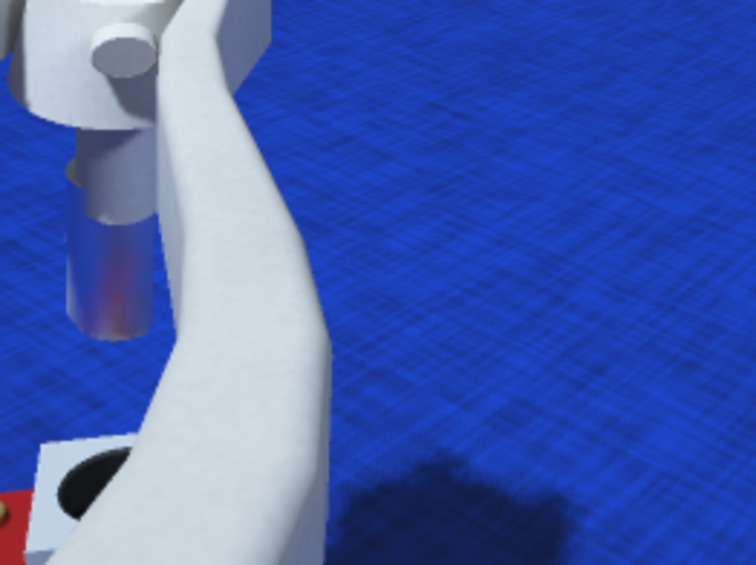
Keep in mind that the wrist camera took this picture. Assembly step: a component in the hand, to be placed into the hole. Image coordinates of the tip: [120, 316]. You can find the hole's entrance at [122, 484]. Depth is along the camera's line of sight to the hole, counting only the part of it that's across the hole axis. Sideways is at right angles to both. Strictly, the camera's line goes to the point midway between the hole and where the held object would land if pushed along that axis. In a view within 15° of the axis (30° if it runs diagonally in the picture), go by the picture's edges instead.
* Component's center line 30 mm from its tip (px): [122, 71]
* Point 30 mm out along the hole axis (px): [118, 249]
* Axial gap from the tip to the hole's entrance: 19.9 mm
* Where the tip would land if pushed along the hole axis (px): [122, 467]
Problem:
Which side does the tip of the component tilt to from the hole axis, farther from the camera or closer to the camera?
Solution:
Farther
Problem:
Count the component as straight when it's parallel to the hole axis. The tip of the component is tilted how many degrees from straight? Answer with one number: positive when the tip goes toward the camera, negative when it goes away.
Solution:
-2°
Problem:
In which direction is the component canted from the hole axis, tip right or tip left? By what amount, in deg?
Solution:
Left, 1°
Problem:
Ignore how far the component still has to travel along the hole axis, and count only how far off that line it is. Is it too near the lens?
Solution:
No
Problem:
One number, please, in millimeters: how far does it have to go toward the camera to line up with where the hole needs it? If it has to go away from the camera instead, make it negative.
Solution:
+3.1 mm
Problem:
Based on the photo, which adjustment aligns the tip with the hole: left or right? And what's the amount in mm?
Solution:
Left, 0.1 mm
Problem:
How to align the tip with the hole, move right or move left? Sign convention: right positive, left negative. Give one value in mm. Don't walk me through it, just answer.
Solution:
-0.1
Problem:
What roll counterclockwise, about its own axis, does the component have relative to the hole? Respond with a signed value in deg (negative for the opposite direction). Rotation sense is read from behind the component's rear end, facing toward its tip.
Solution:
3
